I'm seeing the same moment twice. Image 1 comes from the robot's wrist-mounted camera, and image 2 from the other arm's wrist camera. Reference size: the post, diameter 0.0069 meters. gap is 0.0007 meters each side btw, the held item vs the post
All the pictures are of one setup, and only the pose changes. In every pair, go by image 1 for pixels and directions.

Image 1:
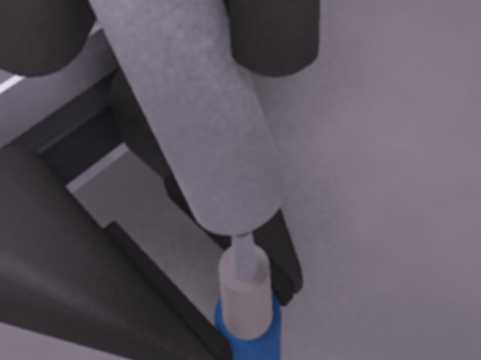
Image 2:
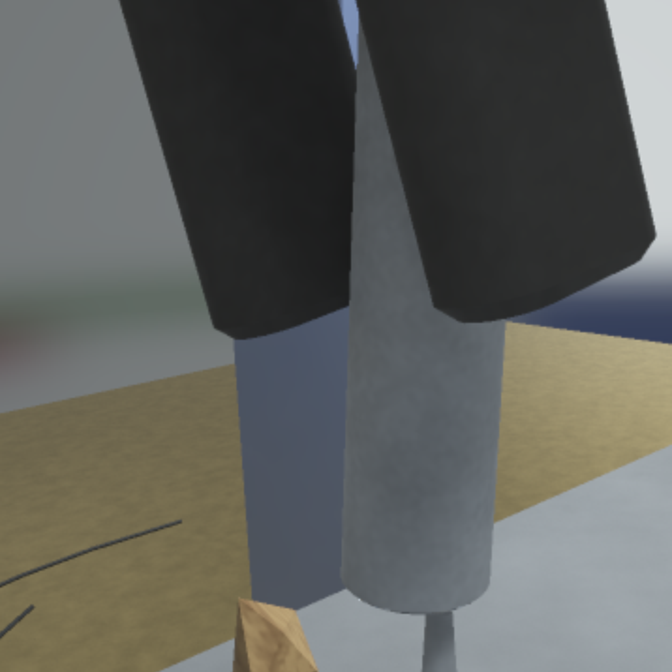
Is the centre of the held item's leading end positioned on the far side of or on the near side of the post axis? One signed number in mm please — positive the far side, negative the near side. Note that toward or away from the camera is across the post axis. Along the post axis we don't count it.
2.7
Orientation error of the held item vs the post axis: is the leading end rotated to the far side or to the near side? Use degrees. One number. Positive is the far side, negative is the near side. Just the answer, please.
-11

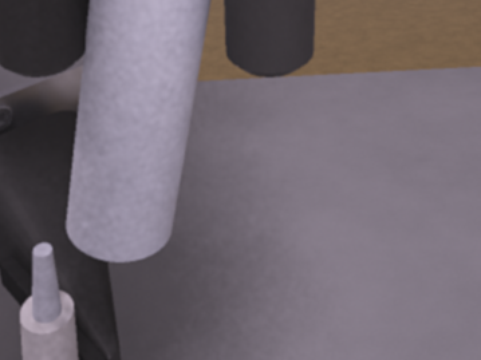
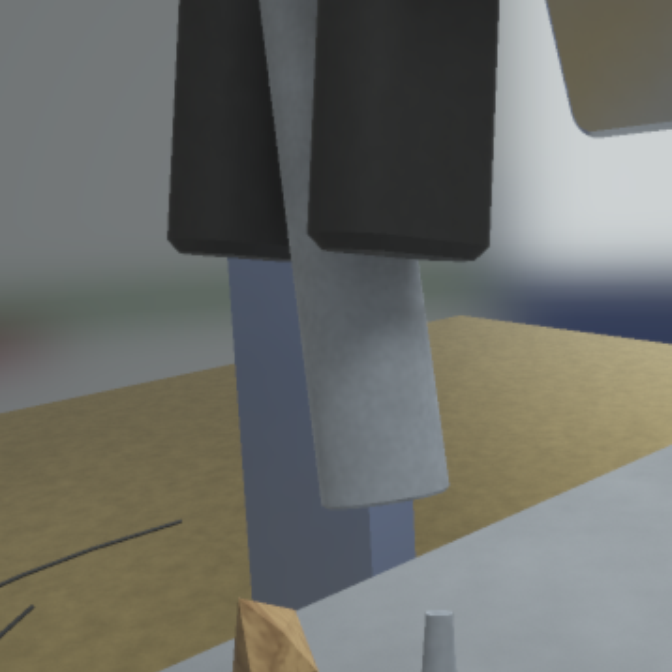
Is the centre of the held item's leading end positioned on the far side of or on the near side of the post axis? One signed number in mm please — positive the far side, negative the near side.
-5.2
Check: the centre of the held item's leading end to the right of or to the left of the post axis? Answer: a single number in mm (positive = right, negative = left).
8.2
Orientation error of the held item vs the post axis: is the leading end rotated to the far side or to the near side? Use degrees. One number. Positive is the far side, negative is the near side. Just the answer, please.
-4

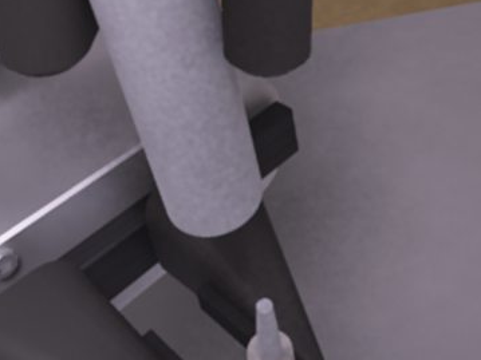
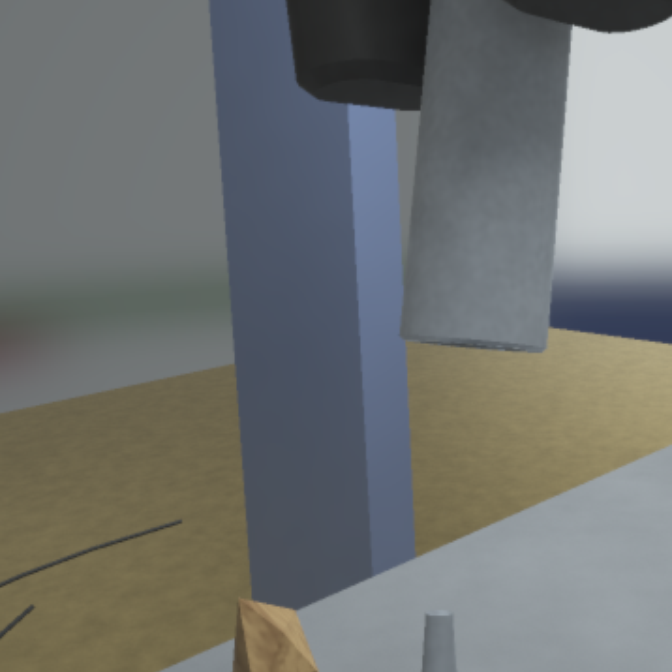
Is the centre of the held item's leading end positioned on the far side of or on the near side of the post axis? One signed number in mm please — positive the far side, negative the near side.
1.3
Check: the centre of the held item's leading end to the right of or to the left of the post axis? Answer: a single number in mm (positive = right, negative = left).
-4.0
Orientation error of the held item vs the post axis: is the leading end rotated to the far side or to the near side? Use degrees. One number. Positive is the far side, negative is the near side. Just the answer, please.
2

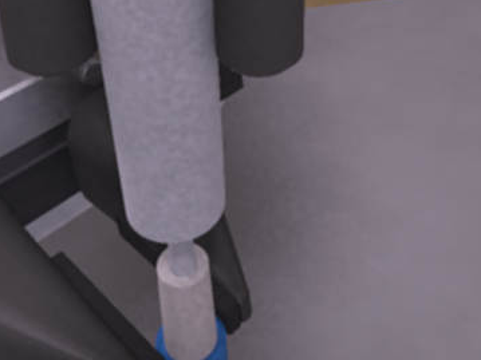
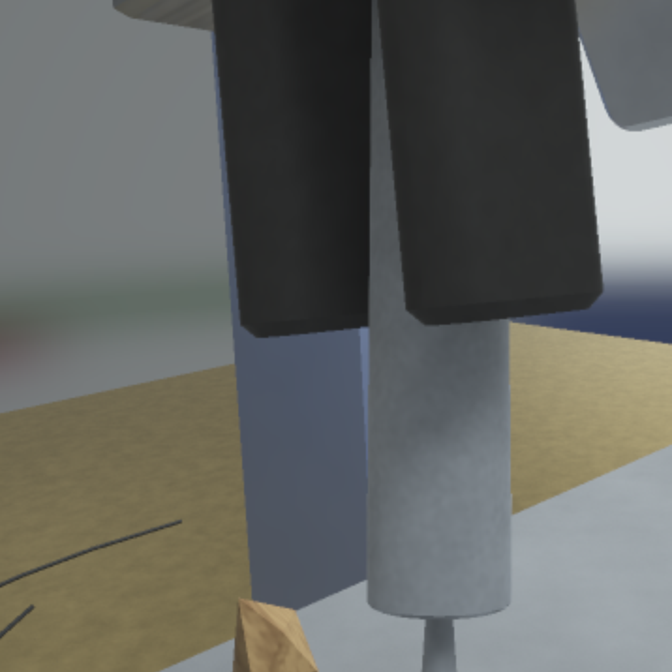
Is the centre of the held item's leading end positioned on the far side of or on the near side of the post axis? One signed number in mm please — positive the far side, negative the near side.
0.0
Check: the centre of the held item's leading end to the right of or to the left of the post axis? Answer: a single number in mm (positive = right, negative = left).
0.0
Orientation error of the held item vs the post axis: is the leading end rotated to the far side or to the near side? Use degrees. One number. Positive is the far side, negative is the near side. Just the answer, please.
0
